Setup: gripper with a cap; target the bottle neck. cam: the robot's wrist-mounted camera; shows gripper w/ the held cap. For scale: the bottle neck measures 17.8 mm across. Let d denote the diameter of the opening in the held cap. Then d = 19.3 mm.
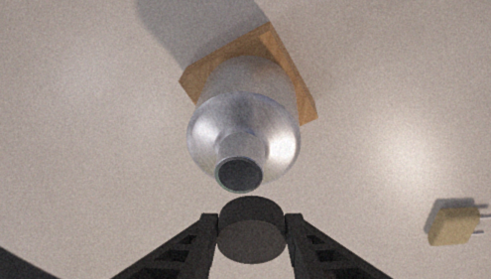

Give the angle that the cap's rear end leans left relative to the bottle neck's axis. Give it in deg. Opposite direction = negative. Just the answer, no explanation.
-3
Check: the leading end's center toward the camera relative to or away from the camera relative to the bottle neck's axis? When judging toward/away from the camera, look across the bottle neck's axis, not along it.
away
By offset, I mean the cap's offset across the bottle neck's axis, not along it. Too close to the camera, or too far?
Too far.
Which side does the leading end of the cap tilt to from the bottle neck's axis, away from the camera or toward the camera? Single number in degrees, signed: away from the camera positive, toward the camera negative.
0
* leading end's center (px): (251, 218)
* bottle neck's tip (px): (238, 176)
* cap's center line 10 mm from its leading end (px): (251, 240)
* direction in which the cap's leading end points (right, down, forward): [0.00, -0.55, 0.84]
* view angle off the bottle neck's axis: 40°
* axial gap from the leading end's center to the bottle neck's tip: 12.6 mm
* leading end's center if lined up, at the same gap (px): (235, 200)
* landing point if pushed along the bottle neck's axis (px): (253, 194)
